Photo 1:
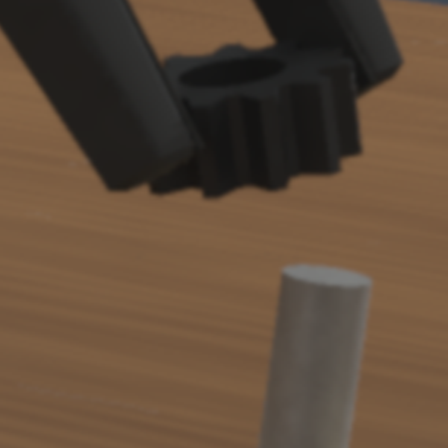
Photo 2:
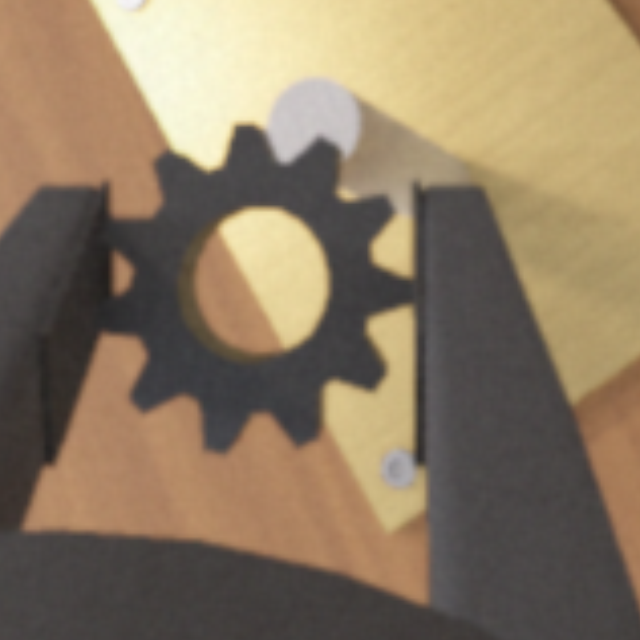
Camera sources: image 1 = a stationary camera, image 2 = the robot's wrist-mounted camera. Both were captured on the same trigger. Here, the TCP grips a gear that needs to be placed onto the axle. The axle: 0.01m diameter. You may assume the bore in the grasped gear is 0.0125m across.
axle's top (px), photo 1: (326, 275)
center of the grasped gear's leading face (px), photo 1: (243, 162)
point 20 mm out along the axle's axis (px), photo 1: (350, 104)
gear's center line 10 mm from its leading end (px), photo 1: (233, 82)
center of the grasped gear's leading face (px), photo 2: (264, 280)
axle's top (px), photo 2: (312, 125)
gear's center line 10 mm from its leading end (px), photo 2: (253, 283)
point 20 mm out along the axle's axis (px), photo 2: (242, 89)
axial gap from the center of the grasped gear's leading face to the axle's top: 10.0 mm
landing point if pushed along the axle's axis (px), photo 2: (299, 286)
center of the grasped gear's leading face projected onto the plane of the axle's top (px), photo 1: (233, 244)

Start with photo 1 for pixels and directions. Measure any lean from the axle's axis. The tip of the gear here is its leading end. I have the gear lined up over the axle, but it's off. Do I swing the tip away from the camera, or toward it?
Toward the camera.

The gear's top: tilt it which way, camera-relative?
Away from the camera.

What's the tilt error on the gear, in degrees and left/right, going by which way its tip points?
14° right

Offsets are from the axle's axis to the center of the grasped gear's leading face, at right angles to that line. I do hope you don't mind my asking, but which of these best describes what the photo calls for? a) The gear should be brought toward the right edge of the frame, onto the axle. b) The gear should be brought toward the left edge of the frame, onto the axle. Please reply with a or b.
a

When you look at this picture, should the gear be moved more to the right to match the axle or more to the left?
right

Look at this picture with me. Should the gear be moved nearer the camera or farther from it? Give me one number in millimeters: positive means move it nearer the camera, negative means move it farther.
+11.2 mm

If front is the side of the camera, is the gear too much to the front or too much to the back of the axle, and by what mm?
Too much to the back, 11.2 mm.

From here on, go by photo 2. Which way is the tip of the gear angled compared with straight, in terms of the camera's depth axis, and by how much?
Away from the camera, 16°
